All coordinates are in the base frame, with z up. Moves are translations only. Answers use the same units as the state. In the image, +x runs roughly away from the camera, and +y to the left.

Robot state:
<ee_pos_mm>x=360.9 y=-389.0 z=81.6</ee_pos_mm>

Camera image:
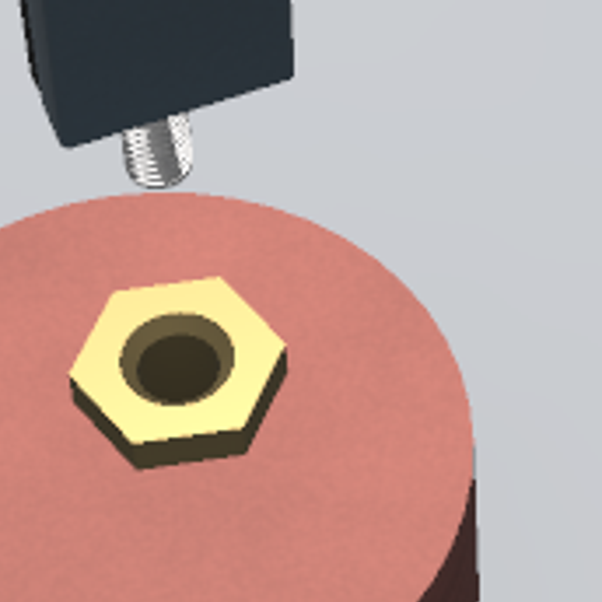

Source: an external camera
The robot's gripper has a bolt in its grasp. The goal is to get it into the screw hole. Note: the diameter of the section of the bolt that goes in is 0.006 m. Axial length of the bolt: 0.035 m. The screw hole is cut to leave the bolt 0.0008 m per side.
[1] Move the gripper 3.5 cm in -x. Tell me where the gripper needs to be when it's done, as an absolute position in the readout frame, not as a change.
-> x=325.9 y=-389.0 z=81.6
